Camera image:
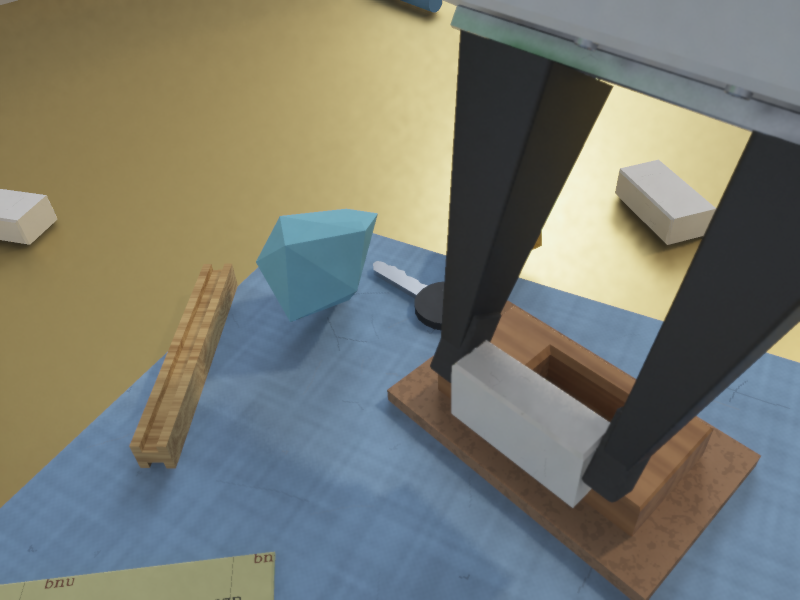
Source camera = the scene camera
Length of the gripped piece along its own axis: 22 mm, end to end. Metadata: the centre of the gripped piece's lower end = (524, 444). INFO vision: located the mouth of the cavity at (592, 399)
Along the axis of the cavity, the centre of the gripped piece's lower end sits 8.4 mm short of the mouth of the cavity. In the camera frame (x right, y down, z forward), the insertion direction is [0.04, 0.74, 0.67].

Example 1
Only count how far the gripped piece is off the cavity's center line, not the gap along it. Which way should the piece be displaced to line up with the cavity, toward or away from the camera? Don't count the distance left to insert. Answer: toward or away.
away
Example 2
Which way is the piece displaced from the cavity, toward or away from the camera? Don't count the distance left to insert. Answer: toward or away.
toward
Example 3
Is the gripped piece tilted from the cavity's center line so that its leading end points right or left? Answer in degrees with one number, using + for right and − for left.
0
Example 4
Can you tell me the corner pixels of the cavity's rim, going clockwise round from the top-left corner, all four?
(522, 374), (551, 350), (669, 425), (641, 455)
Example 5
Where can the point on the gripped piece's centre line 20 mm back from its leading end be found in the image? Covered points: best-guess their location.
(530, 397)
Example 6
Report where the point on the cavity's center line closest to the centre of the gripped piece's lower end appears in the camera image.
(596, 380)
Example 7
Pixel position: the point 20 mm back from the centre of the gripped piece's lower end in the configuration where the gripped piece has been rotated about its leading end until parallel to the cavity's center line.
(530, 397)
